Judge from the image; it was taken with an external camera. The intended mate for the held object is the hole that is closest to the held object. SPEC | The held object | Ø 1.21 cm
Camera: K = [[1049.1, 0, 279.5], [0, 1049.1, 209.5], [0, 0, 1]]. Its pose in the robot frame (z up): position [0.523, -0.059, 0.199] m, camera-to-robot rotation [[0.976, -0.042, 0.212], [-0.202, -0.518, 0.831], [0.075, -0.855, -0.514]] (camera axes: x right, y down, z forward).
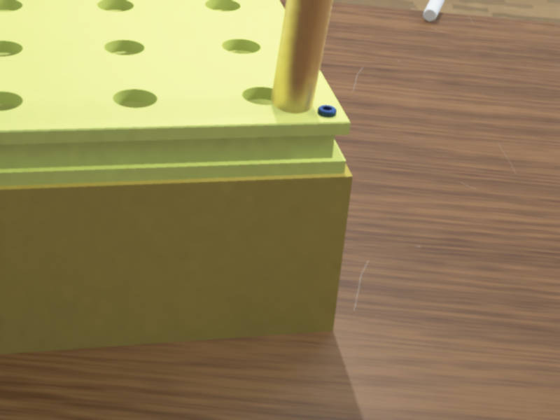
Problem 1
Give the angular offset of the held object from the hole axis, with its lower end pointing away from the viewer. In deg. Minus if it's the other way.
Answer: +11.7
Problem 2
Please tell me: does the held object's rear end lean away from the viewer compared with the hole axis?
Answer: No
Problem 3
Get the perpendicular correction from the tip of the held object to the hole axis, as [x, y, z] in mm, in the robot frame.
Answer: [-7.0, 6.4, 0.0]
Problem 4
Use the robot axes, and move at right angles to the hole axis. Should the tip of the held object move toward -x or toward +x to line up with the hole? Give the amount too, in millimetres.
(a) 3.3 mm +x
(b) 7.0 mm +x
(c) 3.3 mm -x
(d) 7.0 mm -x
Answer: d
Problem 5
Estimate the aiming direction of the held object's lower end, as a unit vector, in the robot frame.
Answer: [-0.01, 0.21, -0.98]
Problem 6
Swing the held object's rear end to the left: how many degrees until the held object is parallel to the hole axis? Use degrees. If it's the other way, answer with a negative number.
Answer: +3.7
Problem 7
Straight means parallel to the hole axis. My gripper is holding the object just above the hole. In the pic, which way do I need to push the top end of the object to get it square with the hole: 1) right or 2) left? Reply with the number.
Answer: 2
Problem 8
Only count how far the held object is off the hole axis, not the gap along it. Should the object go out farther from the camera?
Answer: Yes
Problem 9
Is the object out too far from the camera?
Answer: No
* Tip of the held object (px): x=292, y=100
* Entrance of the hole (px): x=263, y=95
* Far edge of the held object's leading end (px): x=293, y=87
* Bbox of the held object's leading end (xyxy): [271, 87, 313, 113]
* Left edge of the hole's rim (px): x=241, y=94
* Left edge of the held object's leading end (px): x=271, y=97
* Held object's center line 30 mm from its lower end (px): x=307, y=9
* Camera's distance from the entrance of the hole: 30.3 cm
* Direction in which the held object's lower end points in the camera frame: [-0.13, 0.73, 0.67]
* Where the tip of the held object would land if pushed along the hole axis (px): x=291, y=104
